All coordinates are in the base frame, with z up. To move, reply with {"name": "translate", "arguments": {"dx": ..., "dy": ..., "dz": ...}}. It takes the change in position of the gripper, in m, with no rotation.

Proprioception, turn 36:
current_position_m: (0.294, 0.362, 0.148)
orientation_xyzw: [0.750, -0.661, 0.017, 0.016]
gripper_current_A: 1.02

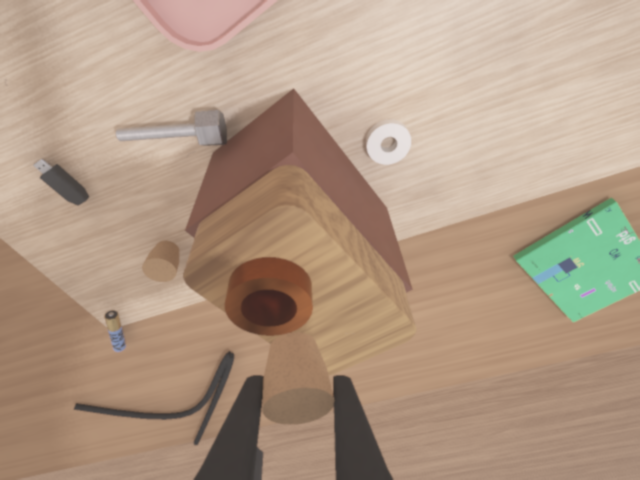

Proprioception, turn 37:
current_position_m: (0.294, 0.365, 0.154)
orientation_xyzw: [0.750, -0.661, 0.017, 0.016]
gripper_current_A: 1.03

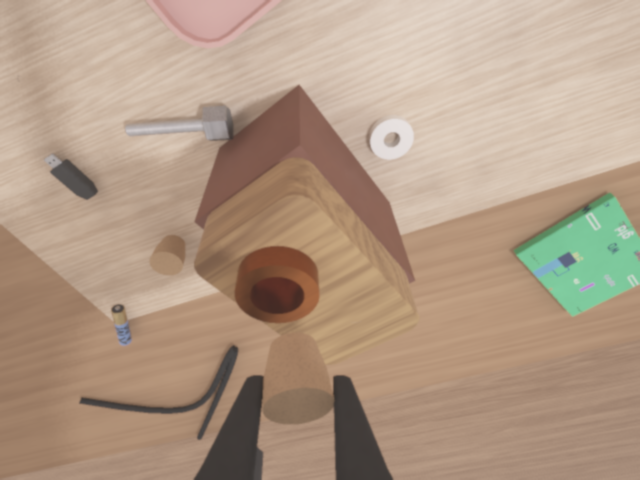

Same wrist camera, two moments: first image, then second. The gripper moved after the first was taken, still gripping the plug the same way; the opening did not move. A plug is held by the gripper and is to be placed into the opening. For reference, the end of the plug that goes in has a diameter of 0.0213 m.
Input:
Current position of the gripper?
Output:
(0.294, 0.365, 0.154)

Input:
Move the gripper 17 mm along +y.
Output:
{"name": "translate", "arguments": {"dx": 0.000, "dy": 0.017, "dz": 0.000}}
